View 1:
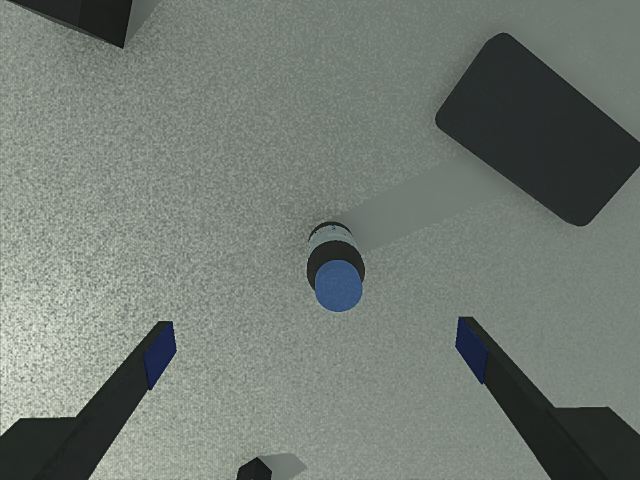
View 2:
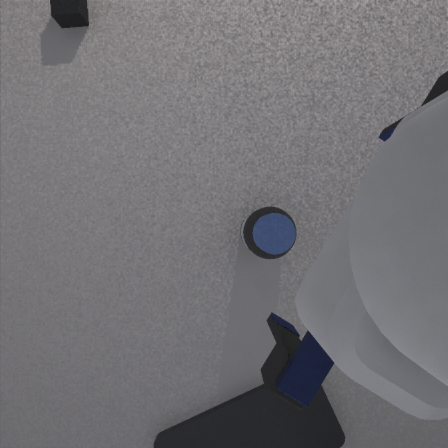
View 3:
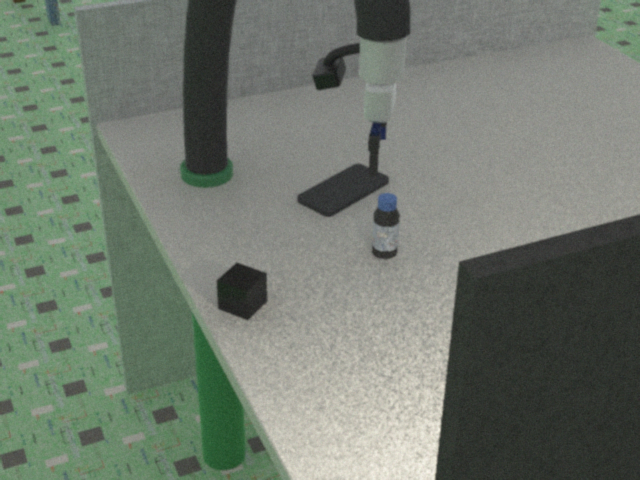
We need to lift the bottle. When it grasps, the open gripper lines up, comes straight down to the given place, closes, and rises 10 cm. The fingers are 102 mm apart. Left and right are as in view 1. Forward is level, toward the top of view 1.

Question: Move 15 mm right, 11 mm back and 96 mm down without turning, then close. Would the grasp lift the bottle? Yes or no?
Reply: Yes

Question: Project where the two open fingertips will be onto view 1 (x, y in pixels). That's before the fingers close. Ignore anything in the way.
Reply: (259, 270) and (418, 267)

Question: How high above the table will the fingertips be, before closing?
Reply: 76 mm

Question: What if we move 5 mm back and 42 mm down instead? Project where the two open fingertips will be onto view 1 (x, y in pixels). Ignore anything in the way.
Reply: (210, 297) and (420, 294)

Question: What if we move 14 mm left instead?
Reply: (137, 336) and (419, 332)

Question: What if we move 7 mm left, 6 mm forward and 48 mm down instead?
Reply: (198, 271) and (405, 268)

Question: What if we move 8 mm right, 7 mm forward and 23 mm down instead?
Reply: (214, 292) and (456, 288)

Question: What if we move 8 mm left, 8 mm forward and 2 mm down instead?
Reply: (152, 313) and (434, 309)

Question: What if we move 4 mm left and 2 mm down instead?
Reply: (168, 332) and (444, 328)

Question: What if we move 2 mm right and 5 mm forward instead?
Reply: (178, 323) and (463, 319)
